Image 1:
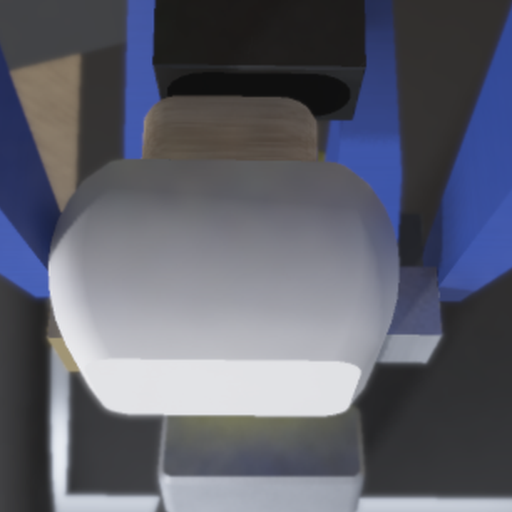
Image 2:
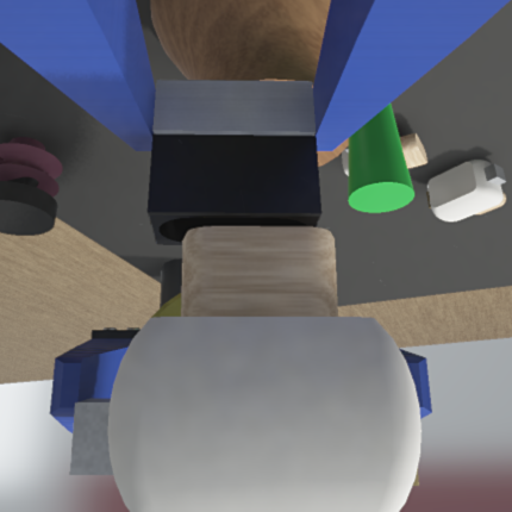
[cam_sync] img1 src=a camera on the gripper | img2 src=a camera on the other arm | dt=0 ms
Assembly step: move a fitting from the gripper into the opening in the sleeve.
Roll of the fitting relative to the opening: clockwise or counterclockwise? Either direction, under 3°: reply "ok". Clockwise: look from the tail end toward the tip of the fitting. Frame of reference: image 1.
ok

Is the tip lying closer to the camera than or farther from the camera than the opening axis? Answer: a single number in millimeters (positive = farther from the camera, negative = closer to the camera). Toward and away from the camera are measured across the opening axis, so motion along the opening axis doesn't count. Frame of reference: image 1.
4

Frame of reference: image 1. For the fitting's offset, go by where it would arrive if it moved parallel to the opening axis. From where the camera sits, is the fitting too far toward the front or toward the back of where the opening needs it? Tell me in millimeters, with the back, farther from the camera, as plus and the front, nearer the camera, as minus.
+4 mm

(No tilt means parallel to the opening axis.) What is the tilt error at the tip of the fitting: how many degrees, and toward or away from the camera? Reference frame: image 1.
10° away from the camera

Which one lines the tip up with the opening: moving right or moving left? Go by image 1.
Right

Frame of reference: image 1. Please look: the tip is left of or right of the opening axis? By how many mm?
Left, 5 mm

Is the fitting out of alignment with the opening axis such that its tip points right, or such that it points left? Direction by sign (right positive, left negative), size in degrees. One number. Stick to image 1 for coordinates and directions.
0

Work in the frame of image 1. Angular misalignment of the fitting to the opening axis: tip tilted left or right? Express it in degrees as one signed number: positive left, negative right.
0
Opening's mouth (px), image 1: [259, 95]
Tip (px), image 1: [230, 120]
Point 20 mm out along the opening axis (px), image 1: [258, 211]
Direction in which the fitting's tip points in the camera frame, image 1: [0.01, -0.94, 0.35]
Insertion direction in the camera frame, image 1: [0.01, -0.98, 0.19]
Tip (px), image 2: [258, 233]
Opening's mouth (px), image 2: [234, 231]
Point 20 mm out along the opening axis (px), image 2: [234, 331]
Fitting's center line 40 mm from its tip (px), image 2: [261, 460]
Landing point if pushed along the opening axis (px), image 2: [258, 223]
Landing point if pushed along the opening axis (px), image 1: [231, 108]
